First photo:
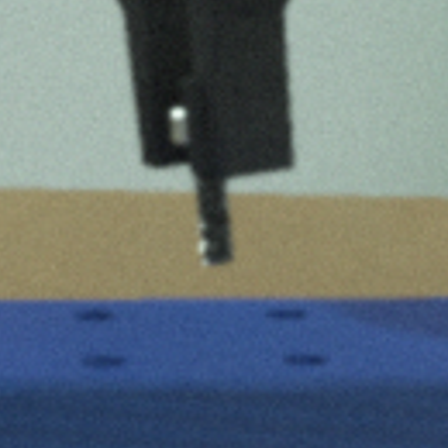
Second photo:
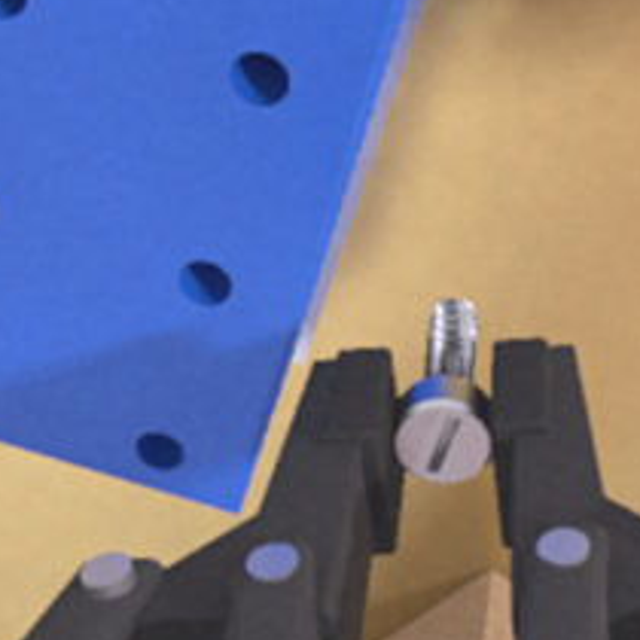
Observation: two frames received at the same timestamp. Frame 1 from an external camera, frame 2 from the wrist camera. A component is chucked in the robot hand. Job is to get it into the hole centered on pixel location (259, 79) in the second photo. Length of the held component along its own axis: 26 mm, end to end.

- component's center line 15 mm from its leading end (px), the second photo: (447, 385)
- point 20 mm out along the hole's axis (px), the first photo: (93, 191)
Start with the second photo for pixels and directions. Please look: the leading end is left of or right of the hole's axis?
right
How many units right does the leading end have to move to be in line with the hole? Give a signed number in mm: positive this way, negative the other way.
-30.9
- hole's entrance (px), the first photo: (94, 315)
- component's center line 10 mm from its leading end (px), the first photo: (212, 203)
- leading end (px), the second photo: (453, 316)
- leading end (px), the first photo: (218, 262)
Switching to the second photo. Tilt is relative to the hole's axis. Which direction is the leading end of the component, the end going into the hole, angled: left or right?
left
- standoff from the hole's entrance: 1.8 mm
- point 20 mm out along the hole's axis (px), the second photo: (214, 164)
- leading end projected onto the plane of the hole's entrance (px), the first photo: (218, 273)
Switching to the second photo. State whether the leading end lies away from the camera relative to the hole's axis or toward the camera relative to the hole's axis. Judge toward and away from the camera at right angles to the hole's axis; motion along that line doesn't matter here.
away
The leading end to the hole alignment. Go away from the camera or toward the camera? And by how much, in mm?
22.6 mm toward
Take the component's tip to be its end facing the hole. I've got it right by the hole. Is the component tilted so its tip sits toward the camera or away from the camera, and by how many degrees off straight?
Tip away from the camera, 5°
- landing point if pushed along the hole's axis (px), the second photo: (455, 308)
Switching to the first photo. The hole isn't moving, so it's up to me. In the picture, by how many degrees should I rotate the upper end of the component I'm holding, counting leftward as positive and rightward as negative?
-5°
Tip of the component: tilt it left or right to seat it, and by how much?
Left by 5°
